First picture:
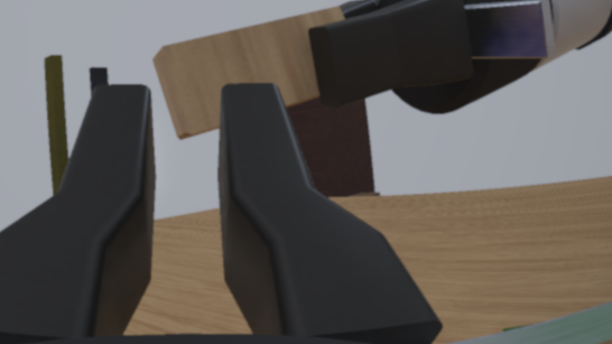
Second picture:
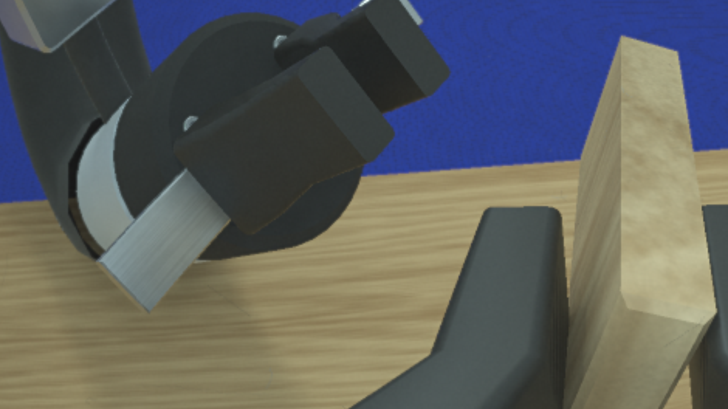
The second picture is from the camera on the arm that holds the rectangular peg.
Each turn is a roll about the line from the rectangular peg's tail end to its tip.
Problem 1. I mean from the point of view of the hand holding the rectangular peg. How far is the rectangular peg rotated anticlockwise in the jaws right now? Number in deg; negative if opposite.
-18
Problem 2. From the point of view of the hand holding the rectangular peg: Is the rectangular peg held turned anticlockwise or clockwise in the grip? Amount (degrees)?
clockwise, 18°
